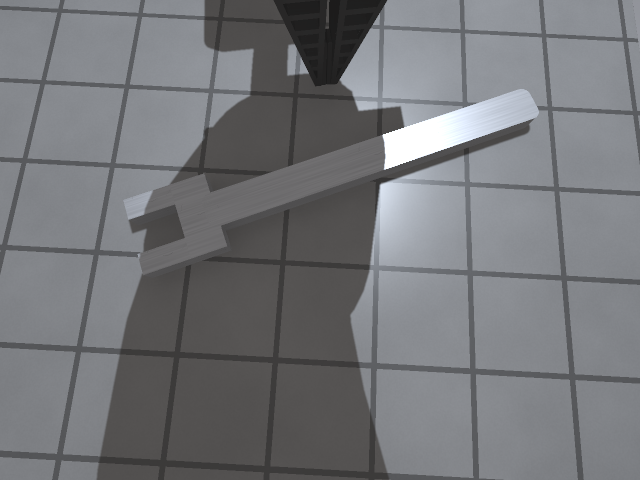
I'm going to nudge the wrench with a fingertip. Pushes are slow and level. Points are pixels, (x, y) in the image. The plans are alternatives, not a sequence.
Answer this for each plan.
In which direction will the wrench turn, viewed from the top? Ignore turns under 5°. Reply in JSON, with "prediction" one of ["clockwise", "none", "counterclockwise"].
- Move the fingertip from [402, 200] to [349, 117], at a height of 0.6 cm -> {"prediction": "counterclockwise"}
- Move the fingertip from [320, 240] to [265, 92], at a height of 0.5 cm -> {"prediction": "clockwise"}
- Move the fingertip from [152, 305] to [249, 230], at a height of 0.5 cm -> {"prediction": "none"}
